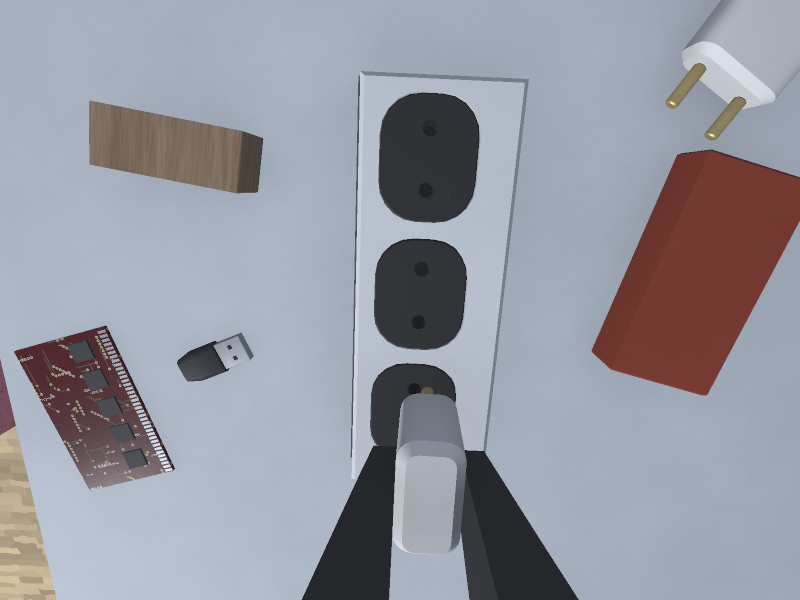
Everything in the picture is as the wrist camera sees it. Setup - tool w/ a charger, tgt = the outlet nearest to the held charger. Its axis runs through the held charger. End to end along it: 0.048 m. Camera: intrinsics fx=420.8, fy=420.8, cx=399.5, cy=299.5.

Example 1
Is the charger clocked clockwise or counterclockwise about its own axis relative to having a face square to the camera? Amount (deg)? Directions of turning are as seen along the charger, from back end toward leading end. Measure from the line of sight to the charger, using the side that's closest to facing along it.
5° clockwise
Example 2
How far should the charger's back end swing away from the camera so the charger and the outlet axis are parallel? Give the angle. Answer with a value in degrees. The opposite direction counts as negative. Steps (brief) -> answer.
If it were straight, the charger would be seen about 30° from end-on
It's seen about 27° from end-on
Its back end leans 30 - 27 = 3° closer to the camera, so its leading end points farther from the camera
Answer: 3
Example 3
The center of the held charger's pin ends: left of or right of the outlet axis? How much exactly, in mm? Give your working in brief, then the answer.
Leading end at (425, 415), outlet at (412, 412)
Gap along the axis ≈ 2.9 mm
Pushed straight in, it lands at (425, 411)
Its miss has a component of 12.7 px right
Scale that way ≈ 2.67 px/mm
Offset = 12.7 / 2.67 = 4.8 mm
Answer: 4.8 mm right
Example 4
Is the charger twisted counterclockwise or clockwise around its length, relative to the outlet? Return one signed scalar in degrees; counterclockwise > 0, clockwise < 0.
0
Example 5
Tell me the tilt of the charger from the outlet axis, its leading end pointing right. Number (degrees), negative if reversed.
1
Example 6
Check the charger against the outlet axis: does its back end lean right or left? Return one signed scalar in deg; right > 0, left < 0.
-1
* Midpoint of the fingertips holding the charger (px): (426, 469)
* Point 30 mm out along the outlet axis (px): (413, 463)
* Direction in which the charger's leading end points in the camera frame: [0.05, -0.21, 0.98]
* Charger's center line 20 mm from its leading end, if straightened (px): (428, 448)
